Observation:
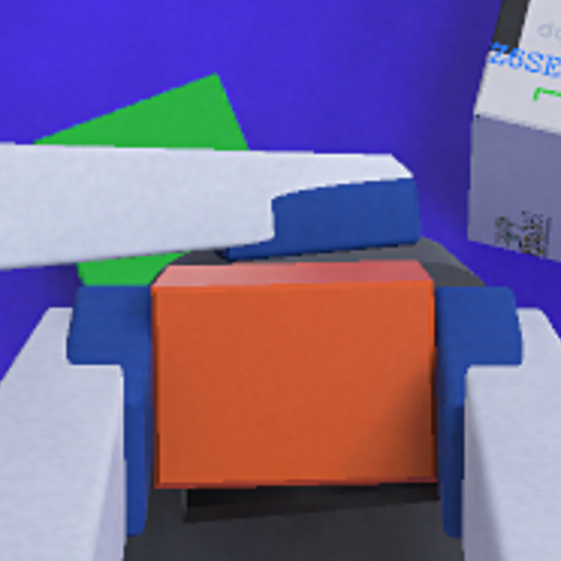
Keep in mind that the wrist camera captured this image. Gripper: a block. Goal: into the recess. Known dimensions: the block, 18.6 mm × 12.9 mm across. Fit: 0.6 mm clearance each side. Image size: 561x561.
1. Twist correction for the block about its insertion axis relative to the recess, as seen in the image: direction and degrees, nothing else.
counterclockwise 3°
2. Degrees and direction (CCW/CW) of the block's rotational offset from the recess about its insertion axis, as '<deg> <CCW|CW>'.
3 CW
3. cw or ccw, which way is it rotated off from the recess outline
cw
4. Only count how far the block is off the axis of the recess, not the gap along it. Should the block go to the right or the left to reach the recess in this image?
The right
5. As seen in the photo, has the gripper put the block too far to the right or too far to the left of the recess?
It has put it too far to the left.
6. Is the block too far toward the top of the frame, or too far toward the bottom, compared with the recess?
Too far toward the top
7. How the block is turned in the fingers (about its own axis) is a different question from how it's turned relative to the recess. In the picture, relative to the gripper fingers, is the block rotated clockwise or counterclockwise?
It's rotated counterclockwise.
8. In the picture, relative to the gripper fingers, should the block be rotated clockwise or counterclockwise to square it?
It should be rotated clockwise.
